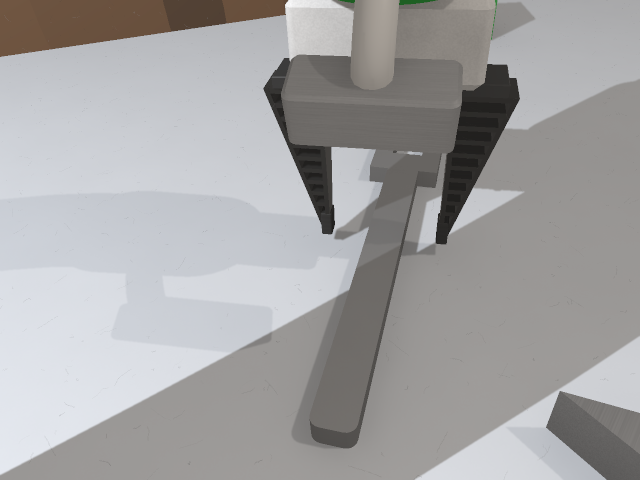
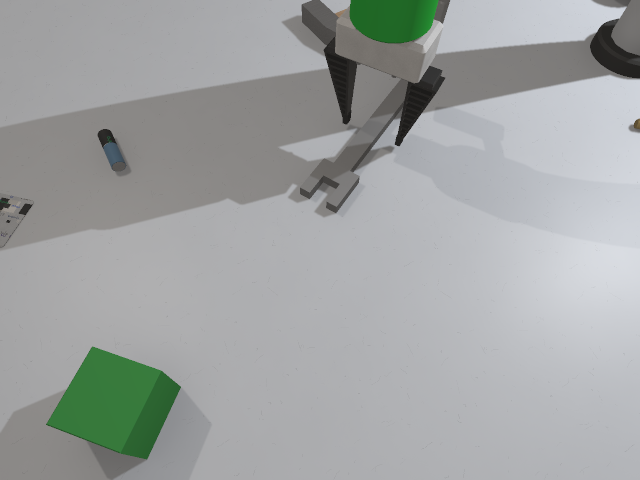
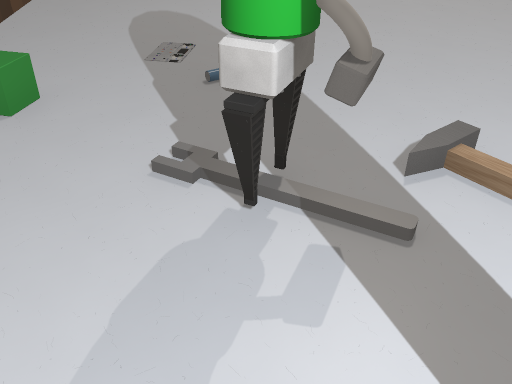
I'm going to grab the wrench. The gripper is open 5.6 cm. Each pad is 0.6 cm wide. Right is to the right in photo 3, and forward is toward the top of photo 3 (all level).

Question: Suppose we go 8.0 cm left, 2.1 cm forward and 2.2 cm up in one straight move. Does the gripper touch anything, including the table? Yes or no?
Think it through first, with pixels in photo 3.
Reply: Path of the gripper's tip: [266, 184] to [172, 148]
Height above the table: 0.8 cm to 3.0 cm
Nothing is in the way.
Answer: No
